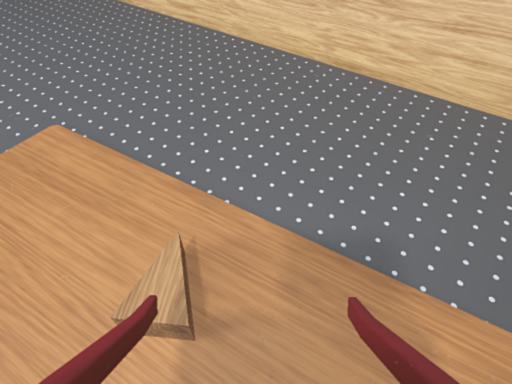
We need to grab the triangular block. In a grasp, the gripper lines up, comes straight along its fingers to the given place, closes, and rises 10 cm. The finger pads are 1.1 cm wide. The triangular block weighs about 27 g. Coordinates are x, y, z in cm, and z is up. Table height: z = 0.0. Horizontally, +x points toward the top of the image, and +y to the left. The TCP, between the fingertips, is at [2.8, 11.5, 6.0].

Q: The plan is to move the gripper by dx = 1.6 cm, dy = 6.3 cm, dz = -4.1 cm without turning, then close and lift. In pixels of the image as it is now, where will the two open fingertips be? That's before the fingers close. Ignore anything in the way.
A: [80, 305] and [230, 306]

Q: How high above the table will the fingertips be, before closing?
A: 1.9 cm

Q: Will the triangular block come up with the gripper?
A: Yes.

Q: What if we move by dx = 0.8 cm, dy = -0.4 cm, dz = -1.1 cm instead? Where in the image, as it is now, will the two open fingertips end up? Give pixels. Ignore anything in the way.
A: [173, 299] and [347, 300]
